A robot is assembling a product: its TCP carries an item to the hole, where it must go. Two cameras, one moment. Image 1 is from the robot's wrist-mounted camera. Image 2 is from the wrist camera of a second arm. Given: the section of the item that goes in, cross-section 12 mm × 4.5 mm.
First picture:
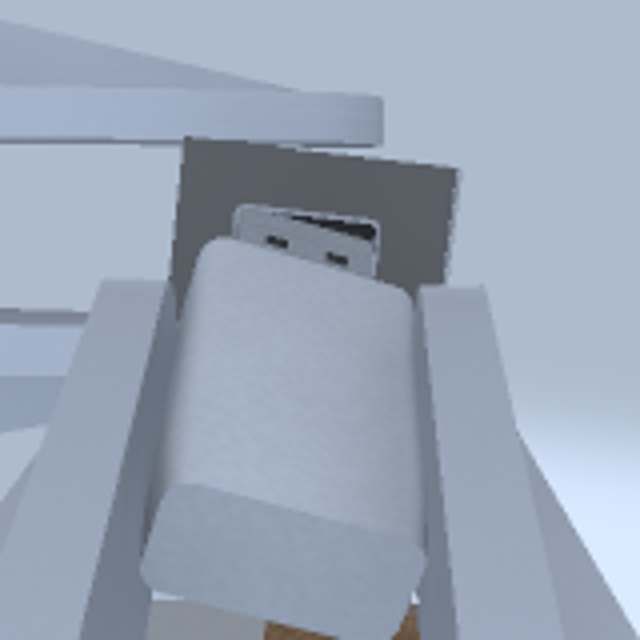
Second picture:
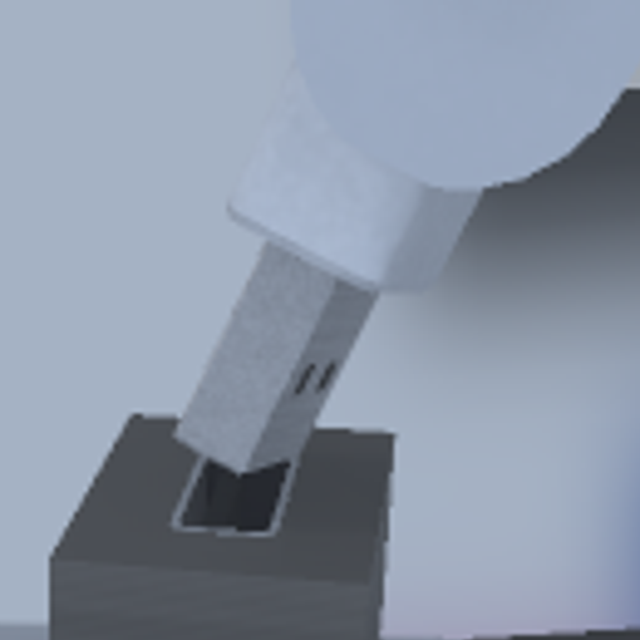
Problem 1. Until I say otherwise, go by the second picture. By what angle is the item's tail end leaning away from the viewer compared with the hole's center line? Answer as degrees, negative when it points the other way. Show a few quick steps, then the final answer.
If it were straight, the item would be seen about 71° from end-on
It's seen about 79° from end-on
Its tail end leans 79 - 71 = 8° away from the viewer, so its leading end points toward the viewer
So: 8

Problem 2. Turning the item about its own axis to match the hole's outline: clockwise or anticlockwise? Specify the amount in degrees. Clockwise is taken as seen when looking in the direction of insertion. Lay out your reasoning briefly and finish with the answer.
Across its leading end, its midline runs from [203, 430] to [270, 468]
Matched to the hole, that would run from [201, 431] to [272, 466]
So it's rolled about 13° clockwise
So: Anticlockwise, 13 degrees

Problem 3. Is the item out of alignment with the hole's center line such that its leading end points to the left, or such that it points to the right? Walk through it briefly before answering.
Leading end at [237, 449]
10 mm back along its center line: [315, 289]
If it were straight, that would be at [242, 276]
The difference has a component of 73.3 px to the right
At about 18.11 px/mm, that's 73.3 / 18.11 = 4.0 mm
Its tail end leans asin(4.0 / 10) = 24° that way, so its leading end points to the left
So: Left

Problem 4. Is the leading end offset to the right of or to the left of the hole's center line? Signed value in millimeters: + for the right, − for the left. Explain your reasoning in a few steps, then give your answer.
Leading end at [237, 449], hole at [237, 490]
Gap along the axis ≈ 2.5 mm
Pushed straight in, it lands at [235, 490]
Its miss has a component of 1.9 px to the left
Scale that way ≈ 17.29 px/mm
Offset = 1.9 / 17.29 = 0.1 mm
So: -0.1

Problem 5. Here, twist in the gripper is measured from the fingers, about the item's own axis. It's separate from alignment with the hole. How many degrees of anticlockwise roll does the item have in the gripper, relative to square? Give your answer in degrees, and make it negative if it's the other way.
-16

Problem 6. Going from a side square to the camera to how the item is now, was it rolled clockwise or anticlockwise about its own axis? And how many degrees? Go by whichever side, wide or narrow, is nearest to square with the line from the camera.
Clockwise, 13 degrees
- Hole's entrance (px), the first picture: [304, 244]
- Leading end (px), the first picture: [300, 244]
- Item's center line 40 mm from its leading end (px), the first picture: [286, 505]
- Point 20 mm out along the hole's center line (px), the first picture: [267, 253]
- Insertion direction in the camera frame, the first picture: [0.14, -0.09, 0.99]
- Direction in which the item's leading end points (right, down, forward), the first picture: [0.01, -0.48, 0.88]
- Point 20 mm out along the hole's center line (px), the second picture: [249, 136]
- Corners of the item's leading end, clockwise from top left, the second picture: [170, 438], [233, 424], [297, 459], [241, 477]
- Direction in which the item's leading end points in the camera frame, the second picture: [-0.43, 0.85, 0.32]
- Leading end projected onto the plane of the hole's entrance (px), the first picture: [305, 243]

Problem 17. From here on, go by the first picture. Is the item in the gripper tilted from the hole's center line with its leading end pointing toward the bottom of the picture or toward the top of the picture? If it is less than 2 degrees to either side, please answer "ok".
Up

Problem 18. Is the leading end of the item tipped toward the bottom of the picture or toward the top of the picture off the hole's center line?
Up
